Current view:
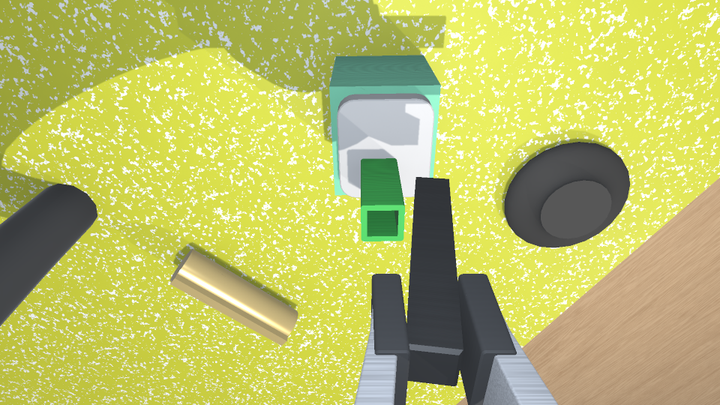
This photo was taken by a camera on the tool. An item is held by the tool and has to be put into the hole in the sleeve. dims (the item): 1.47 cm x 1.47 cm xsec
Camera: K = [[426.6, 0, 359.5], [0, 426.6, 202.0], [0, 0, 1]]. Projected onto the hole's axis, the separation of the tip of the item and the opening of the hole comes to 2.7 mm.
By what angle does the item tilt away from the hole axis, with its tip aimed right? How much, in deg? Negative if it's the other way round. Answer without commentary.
8

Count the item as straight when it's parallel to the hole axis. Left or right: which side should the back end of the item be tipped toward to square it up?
Right

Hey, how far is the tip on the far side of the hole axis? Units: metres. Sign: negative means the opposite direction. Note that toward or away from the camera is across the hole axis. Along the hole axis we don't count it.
-0.0151

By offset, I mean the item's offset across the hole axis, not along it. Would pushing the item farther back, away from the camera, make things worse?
No

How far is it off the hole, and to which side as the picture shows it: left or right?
25.0 mm to the right

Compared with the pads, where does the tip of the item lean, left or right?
right

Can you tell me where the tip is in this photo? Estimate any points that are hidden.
(431, 191)

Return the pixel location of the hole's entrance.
(382, 223)

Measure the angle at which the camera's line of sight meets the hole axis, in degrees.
34 degrees

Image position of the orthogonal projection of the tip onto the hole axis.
(382, 226)

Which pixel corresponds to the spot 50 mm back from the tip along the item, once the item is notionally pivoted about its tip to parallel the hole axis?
(450, 260)

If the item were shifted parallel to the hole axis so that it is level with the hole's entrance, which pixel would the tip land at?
(430, 188)
